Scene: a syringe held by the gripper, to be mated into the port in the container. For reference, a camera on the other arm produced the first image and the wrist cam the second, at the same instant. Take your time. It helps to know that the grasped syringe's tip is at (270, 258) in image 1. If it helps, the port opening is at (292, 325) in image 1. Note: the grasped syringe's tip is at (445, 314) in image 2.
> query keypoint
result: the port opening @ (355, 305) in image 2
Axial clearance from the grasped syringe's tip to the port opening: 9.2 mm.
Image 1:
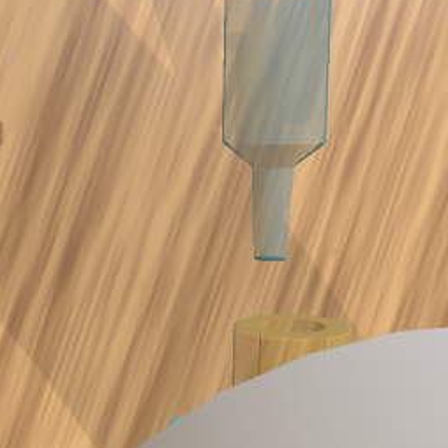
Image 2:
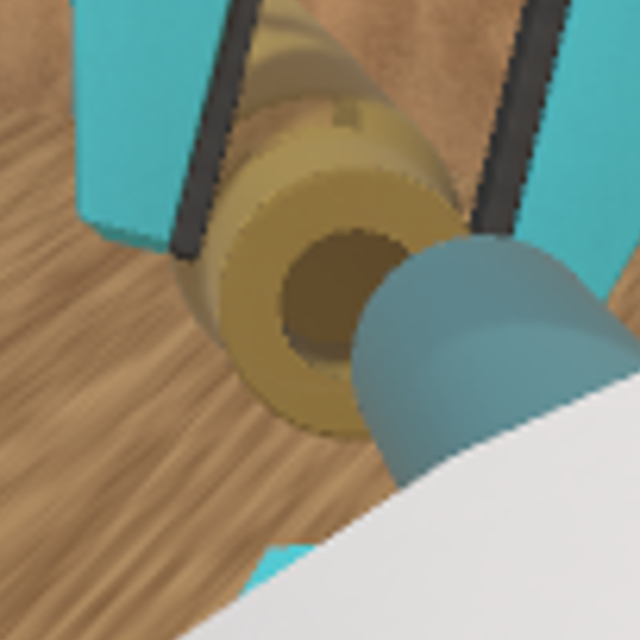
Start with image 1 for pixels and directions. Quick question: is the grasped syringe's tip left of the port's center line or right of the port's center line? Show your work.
Leading end at (270, 258), port at (292, 325)
Gap along the axis ≈ 9.2 mm
Pushed straight in, it lands at (268, 328)
Its miss has a component of 24.4 px left
Scale that way ≈ 7.73 px/mm
Offset = 24.4 / 7.73 = 3.2 mm
Answer: left

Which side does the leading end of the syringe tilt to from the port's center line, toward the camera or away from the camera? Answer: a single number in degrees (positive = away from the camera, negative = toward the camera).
0

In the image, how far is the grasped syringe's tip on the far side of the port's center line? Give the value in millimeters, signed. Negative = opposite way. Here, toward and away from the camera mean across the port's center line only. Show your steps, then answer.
Leading end at (270, 258), port at (292, 325)
Gap along the axis ≈ 9.2 mm
Pushed straight in, it lands at (268, 328)
Its miss has a component of 4.2 px toward the camera
Scale that way ≈ 1.6 px/mm
Offset = 4.2 / 1.6 = 2.6 mm
Answer: -2.6
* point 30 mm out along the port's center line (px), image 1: (300, 95)
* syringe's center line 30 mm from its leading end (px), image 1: (277, 20)
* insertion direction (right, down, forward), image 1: [0.00, 0.99, 0.16]
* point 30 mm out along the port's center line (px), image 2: (415, 410)
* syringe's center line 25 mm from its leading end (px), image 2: (509, 405)
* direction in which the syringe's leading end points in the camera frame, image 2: [0.02, -0.10, 0.99]
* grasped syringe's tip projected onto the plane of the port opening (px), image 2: (425, 286)
